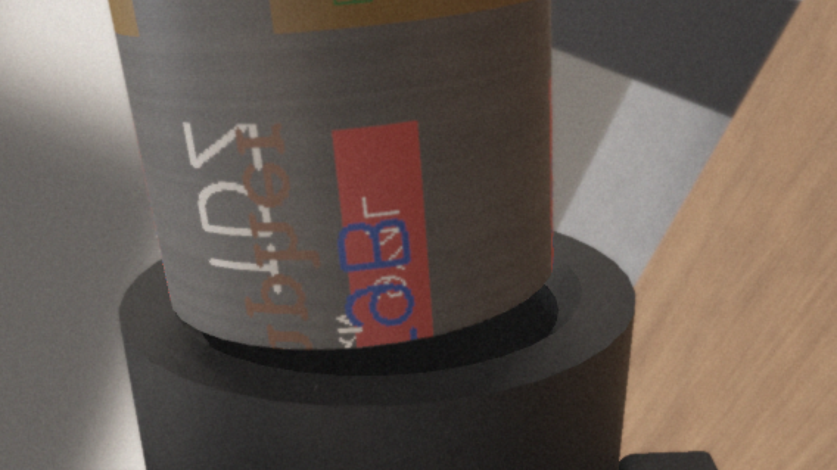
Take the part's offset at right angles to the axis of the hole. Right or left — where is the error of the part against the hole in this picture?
Left

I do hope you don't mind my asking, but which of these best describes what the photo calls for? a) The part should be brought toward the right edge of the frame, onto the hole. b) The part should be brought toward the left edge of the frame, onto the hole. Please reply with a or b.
a

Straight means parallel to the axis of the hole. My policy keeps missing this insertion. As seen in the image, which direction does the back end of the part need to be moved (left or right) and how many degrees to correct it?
Right, 4 degrees

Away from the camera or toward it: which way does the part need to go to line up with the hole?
away
